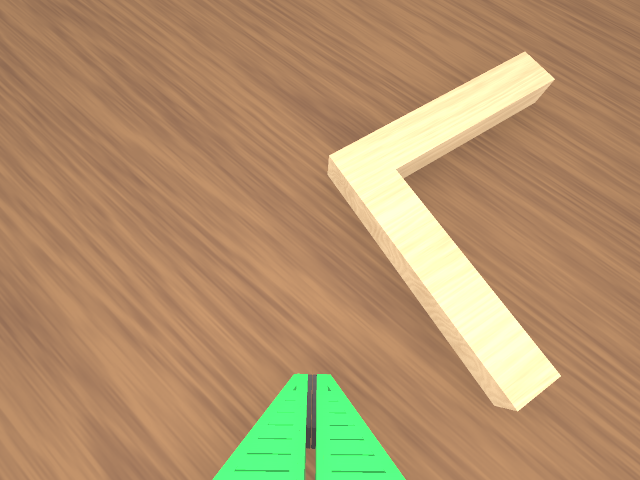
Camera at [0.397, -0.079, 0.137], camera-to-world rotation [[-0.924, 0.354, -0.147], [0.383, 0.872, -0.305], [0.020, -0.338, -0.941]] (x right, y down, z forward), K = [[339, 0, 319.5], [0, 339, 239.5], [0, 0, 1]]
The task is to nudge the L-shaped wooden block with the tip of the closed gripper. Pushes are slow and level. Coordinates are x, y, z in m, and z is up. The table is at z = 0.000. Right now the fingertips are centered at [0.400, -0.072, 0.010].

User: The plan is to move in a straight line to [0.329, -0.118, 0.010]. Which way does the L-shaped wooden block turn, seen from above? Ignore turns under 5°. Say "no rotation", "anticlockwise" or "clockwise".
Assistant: no rotation
